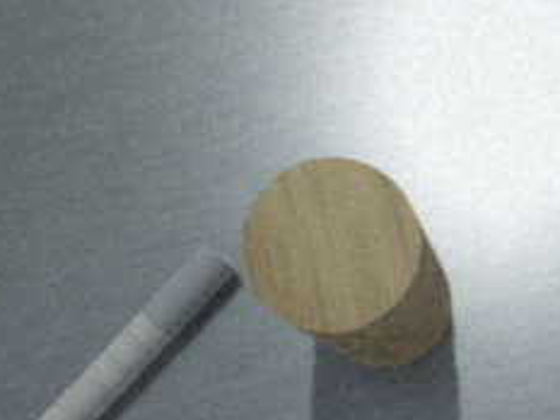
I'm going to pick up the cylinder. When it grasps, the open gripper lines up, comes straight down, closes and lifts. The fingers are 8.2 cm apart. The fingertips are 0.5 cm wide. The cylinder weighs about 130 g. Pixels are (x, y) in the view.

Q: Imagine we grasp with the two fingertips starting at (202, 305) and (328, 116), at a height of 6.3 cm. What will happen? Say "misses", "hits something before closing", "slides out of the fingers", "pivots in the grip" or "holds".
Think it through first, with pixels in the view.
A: Way in: clear.
The fingers overlap it by 1.2 cm from their tips.
They meet a corner or a slope.
That's too steep for friction to hold.
Answer: slides out of the fingers
